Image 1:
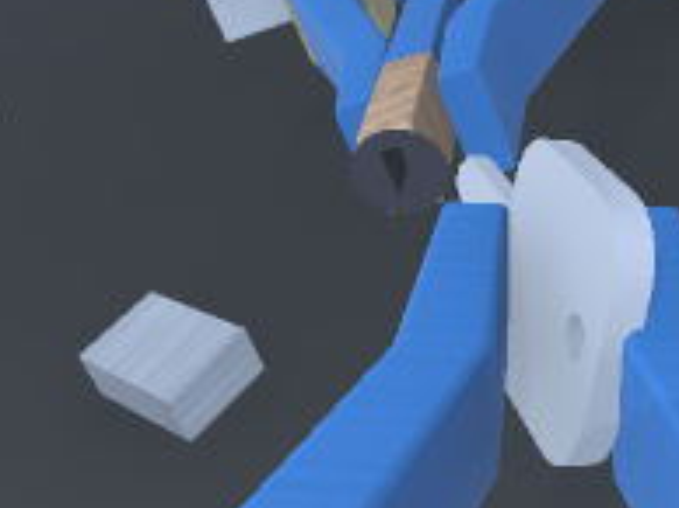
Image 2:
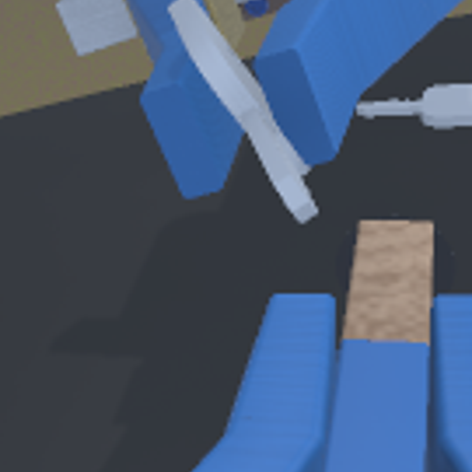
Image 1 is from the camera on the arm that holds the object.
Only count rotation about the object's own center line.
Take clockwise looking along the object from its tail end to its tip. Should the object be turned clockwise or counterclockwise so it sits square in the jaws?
counterclockwise
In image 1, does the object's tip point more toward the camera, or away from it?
away
